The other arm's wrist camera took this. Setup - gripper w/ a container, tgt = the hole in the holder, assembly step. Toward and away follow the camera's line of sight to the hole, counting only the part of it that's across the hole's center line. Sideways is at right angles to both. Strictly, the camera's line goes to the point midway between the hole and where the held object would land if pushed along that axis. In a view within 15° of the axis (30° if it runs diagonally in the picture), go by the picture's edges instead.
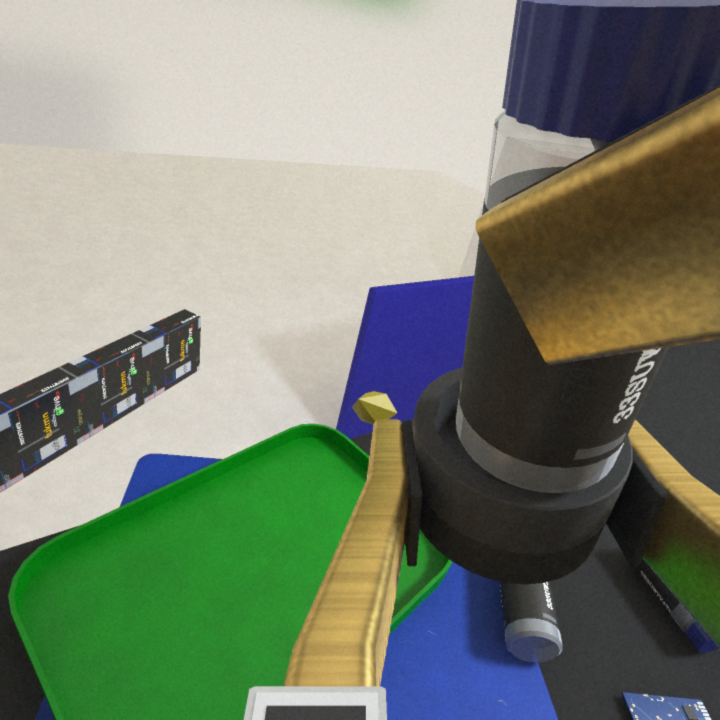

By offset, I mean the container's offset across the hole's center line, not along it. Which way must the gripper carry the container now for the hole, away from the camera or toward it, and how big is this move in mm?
Away from the camera, 4 mm.

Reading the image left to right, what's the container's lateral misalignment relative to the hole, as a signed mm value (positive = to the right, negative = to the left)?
+3 mm

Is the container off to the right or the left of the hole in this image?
The right

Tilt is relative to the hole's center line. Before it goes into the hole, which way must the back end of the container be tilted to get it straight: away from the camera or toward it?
The back end must be tilted 5° away from the camera.

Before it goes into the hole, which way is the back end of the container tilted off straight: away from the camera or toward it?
The back end is tilted 5° toward the camera.
